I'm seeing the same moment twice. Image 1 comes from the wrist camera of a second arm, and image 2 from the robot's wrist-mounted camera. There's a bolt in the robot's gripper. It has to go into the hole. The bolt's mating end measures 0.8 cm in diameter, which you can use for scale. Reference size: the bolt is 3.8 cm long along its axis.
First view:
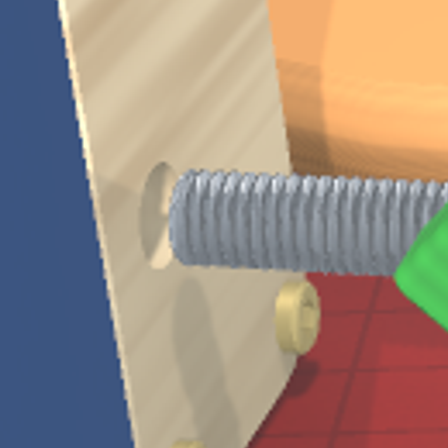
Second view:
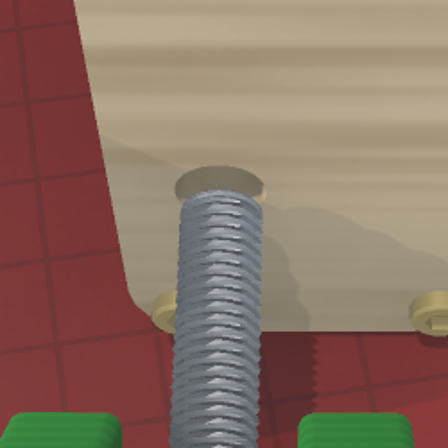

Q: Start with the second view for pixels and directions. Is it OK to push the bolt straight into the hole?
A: Yes. It's lined up and straight, so guide it straight in.
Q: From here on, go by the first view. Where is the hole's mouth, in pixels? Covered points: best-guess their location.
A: (161, 215)
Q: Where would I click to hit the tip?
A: (186, 217)
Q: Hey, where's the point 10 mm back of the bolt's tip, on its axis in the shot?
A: (302, 223)
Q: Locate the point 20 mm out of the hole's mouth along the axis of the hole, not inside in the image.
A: (396, 225)
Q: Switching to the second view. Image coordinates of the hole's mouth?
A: (220, 191)
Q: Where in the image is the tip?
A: (221, 210)
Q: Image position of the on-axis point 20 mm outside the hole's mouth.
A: (214, 380)
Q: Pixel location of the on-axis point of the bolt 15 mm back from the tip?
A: (216, 352)
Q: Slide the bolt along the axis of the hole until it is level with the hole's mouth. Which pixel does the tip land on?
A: (222, 192)
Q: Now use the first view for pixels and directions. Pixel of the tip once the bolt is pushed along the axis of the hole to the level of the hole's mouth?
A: (162, 216)
